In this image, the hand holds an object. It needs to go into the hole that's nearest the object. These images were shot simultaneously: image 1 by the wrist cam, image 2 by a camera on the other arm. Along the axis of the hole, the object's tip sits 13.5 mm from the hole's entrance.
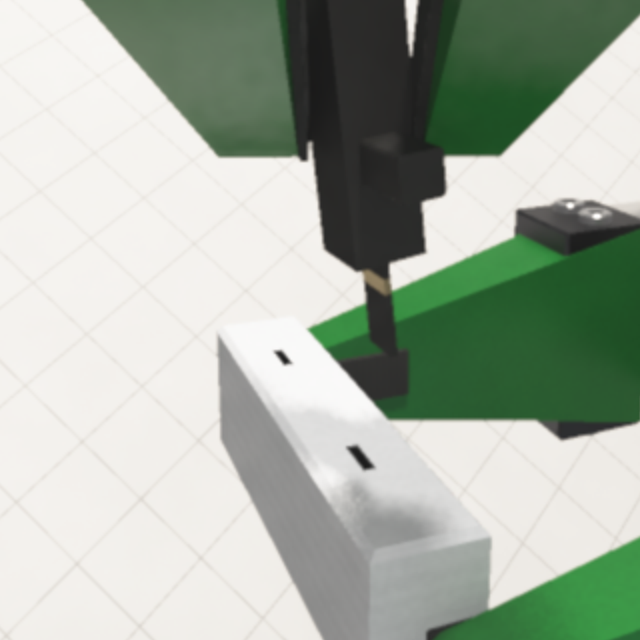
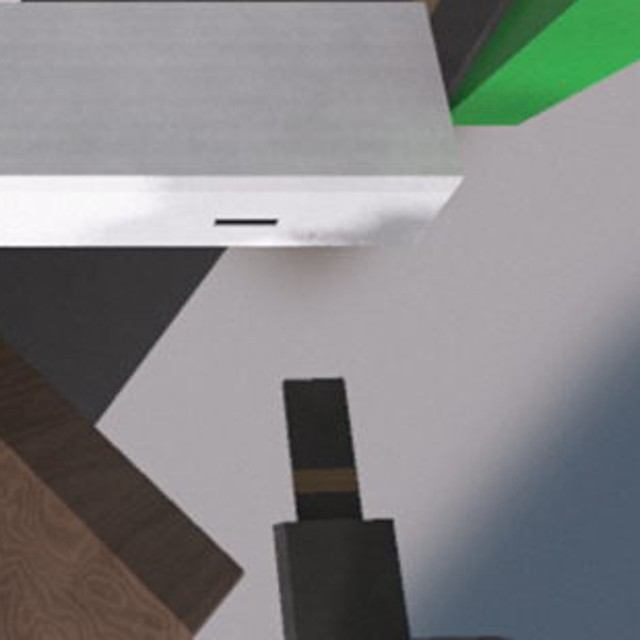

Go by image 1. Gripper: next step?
Swing the object's rear end 6° right and 4° to the far side, pivoting on its tip. Twist it 4° clockwise, as seen from its rear end. Move the object 2.3 mm left and 3.1 mm to the far side. Then slide it straight in.
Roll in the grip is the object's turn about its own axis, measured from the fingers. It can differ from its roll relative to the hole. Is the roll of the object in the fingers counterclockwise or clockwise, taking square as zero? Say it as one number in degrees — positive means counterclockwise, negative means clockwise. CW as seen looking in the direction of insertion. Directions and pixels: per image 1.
25
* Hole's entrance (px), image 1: x=360, y=457
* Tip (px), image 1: x=383, y=348
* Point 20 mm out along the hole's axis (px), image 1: x=361, y=274
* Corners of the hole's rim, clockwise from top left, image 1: x=347, y=447, x=356, y=445, x=374, y=467, x=364, y=469
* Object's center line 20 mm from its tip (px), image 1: x=363, y=150
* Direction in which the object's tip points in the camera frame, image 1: [0.10, 0.95, 0.31]
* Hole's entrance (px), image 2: x=245, y=222
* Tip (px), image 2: x=312, y=379
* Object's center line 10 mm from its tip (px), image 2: x=329, y=520
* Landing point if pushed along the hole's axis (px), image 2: x=292, y=217
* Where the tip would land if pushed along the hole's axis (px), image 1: x=382, y=473
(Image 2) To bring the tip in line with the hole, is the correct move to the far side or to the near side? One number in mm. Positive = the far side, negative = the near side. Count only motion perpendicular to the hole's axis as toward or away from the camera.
0.1
